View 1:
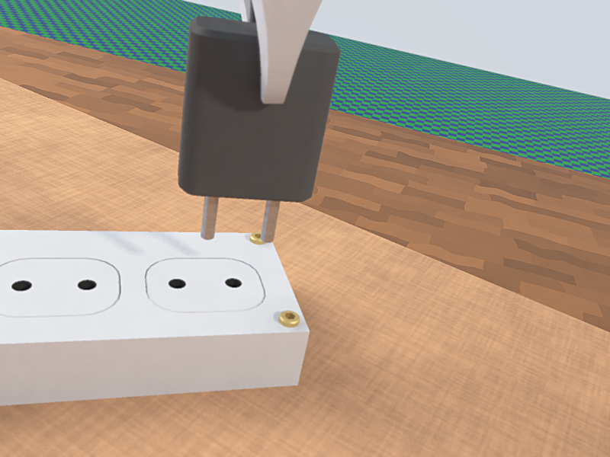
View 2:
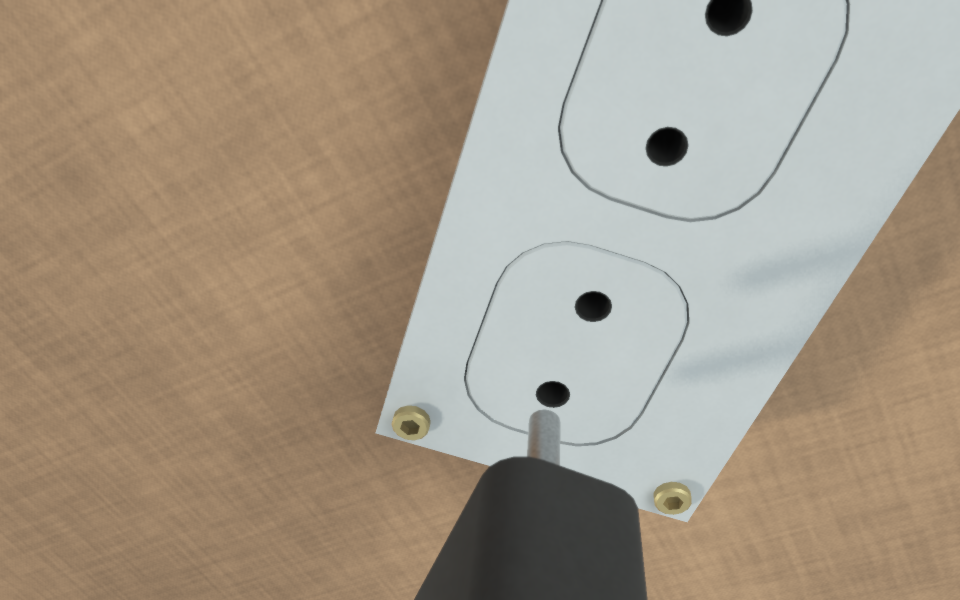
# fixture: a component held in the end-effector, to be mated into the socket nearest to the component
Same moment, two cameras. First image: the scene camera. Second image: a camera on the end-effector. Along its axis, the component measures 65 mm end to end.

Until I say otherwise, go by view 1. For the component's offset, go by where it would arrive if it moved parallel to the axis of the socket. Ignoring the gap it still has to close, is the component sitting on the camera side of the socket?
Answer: Yes
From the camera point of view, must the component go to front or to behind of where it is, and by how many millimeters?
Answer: To behind, 4 mm
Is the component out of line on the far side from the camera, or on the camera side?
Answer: On the camera side, 4 mm.
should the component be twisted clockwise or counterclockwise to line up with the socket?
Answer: counterclockwise
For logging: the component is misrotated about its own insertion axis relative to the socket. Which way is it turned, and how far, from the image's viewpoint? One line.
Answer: clockwise 4 degrees
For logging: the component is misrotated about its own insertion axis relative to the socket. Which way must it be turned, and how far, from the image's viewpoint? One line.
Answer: counterclockwise 4 degrees
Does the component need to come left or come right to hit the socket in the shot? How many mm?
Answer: Left, 8 mm
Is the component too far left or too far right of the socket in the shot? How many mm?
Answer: Right, 8 mm
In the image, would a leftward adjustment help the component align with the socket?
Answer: Yes
